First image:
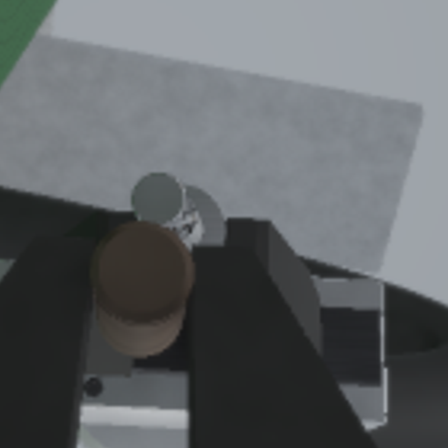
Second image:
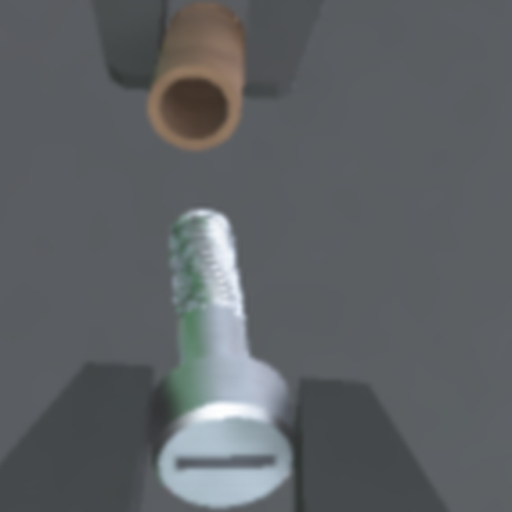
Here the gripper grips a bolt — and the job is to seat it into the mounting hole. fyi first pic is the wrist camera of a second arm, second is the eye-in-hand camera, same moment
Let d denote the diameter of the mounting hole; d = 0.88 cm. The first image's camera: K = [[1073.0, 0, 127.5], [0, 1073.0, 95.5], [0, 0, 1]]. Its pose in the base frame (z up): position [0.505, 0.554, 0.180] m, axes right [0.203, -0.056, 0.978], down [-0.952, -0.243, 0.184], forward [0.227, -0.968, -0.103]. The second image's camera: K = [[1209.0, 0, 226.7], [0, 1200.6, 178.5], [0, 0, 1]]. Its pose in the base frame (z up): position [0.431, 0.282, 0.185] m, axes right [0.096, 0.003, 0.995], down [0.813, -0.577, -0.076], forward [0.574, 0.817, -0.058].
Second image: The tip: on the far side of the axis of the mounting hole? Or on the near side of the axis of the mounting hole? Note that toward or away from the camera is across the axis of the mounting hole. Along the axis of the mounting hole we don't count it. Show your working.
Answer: Tip at (200, 233), mounting hole at (194, 108)
Gap along the axis ≈ 2.6 mm
Pushed straight in, it lands at (201, 223)
Its miss has a component of 112.9 px to the far side
Scale that way ≈ 6.95 px/mm
Offset = 112.9 / 6.95 = 16.2 mm
So: Far side
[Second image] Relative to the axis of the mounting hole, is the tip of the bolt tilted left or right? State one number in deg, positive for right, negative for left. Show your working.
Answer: Tip at (200, 233)
30 mm back along its center line: (218, 400)
If it were straight, that would be at (182, 372)
The difference has a component of 40.8 px right
At about 9.3 px/mm, that's 40.8 / 9.3 = 4.4 mm
Its back end leans asin(4.4 / 30) = 8° that way, so its tip points left
So: -8
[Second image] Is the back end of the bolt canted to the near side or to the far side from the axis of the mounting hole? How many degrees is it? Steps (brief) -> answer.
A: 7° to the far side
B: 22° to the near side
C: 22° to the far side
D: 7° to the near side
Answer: Tip at (200, 233)
30 mm back along its center line: (218, 400)
If it were straight, that would be at (182, 372)
The difference has a component of 26.3 px to the far side
At about 7.49 px/mm, that's 26.3 / 7.49 = 3.5 mm
Its back end leans asin(3.5 / 30) = 7° that way, so its tip points to the near side
So: A
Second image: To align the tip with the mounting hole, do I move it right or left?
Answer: Left
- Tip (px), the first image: (158, 199)
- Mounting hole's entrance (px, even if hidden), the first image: (139, 312)
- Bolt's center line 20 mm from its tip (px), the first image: (172, 219)
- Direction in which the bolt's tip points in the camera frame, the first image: [-0.14, -0.25, -0.96]
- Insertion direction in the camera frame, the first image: [0.00, -0.37, -0.93]
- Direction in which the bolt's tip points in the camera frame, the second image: [-0.09, -0.57, 0.82]
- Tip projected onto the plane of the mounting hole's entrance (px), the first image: (158, 193)
